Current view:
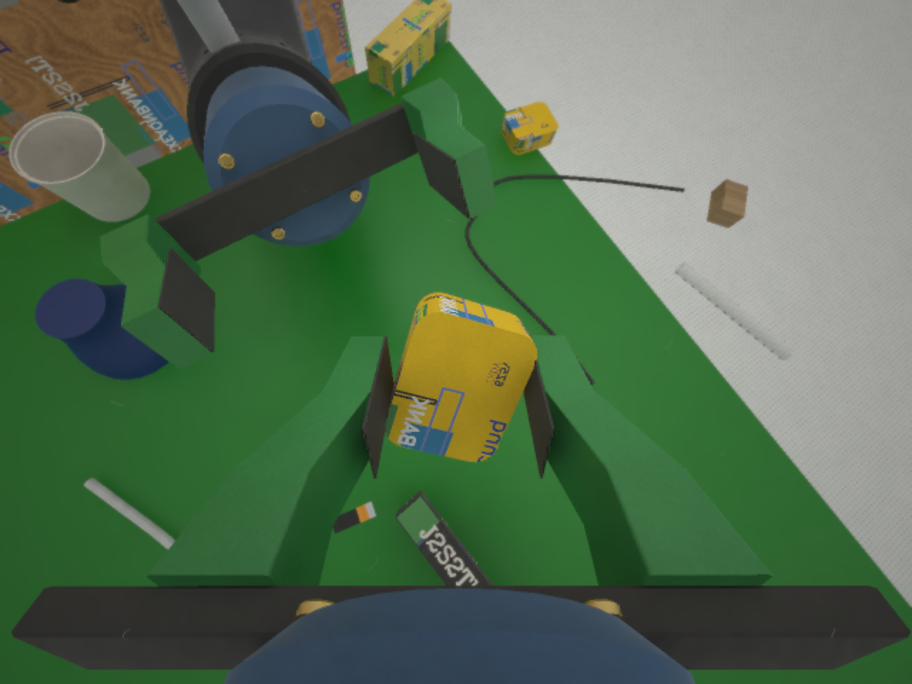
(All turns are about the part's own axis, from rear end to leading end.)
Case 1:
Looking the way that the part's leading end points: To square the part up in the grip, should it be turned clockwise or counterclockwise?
Counterclockwise

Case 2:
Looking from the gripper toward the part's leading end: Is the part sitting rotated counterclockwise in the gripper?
No

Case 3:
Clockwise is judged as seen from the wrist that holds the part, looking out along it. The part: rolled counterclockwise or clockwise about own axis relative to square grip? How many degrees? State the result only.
Clockwise, 18°
